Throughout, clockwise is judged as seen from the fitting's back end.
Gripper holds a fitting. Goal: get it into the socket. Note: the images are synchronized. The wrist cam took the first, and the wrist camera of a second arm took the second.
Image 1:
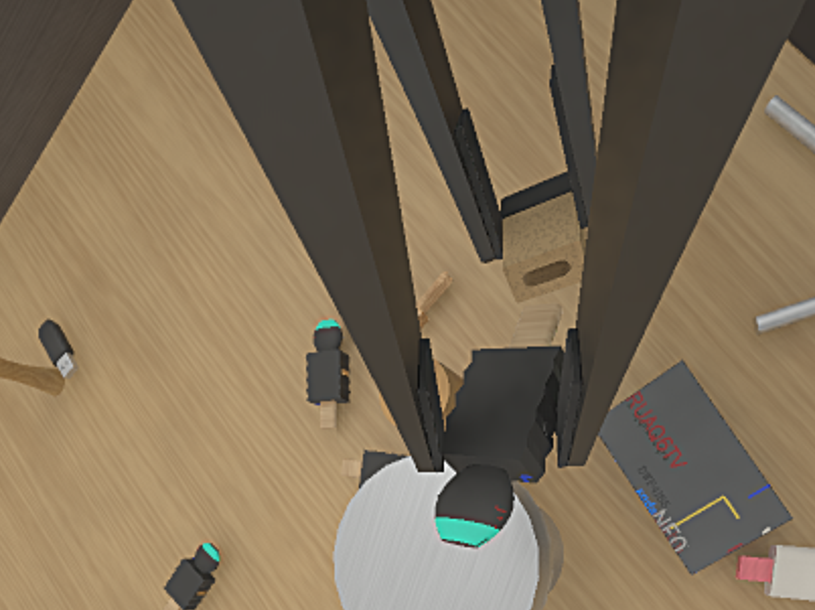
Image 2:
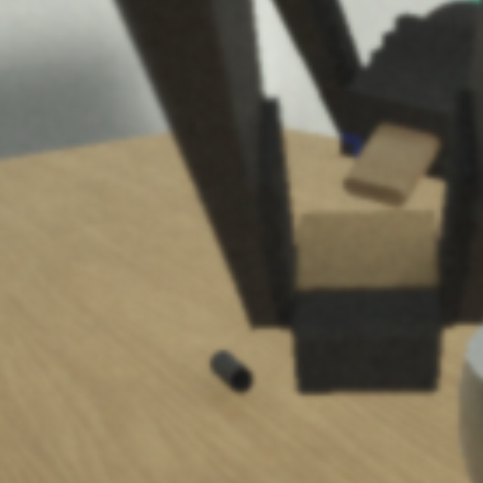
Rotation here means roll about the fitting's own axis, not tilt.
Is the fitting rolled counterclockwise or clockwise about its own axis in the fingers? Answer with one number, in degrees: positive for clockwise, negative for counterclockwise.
-24.0
